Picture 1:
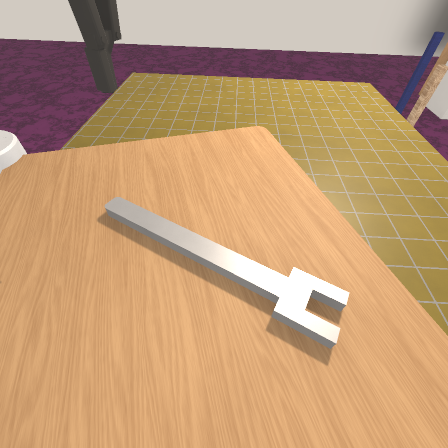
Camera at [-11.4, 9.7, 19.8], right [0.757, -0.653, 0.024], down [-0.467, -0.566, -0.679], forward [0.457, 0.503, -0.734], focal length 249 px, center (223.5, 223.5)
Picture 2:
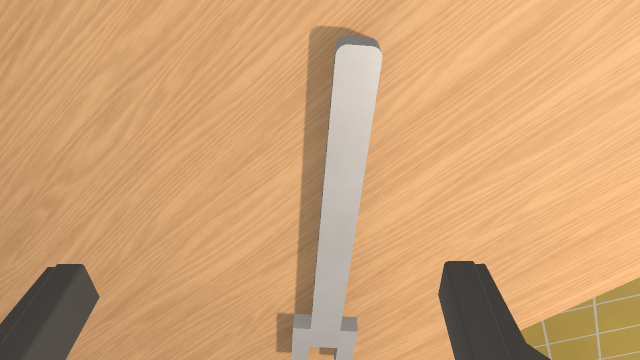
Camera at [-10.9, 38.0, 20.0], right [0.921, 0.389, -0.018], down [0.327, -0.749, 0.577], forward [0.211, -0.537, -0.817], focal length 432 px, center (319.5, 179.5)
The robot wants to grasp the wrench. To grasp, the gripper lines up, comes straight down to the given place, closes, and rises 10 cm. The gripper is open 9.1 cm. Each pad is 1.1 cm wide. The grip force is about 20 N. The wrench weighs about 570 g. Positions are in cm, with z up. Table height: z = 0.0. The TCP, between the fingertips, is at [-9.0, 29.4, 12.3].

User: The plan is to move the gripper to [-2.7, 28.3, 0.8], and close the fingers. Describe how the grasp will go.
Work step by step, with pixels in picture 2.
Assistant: Open fingertips: [311, 159] and [486, 156]
Their height above the table: 0.8 cm
Way in: clear.
The fingers overlap it by 0.4 cm from their tips.
Width at the pads: 2.3 cm
Once gripped, the pads press on it about 15° from head-on.
Weight: about 570 g
Center of mass: [333, 257], 7.6 cm horizontally from the middle of where it's gripped
That's more twist than the pads can resist.
Answer: It swings in the fingers, since they grip too far from its center of mass.
